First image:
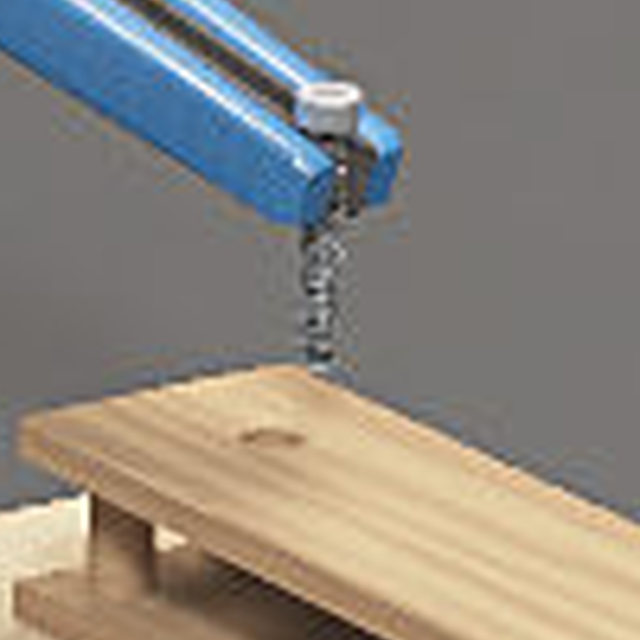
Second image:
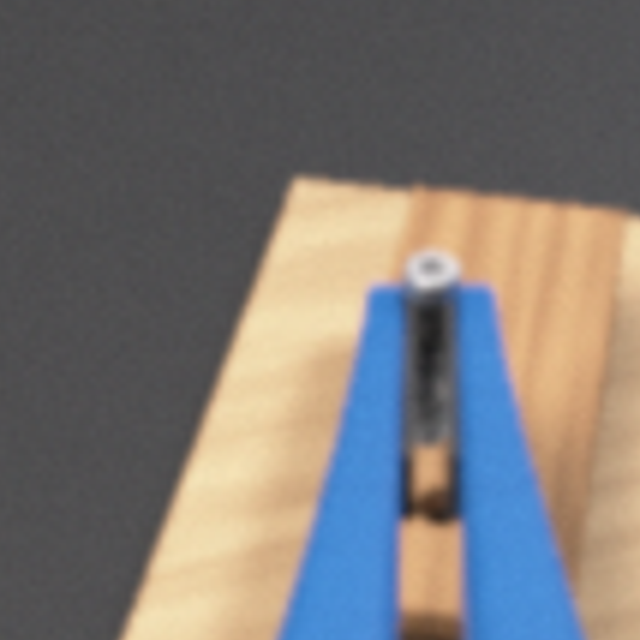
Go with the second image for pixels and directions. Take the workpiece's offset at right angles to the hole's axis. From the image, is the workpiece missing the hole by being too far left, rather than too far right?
Yes
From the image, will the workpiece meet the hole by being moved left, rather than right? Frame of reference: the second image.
No
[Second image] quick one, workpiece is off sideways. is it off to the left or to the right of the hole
to the left
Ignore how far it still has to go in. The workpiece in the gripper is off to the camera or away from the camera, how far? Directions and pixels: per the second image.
Away from the camera, 2.8 mm.
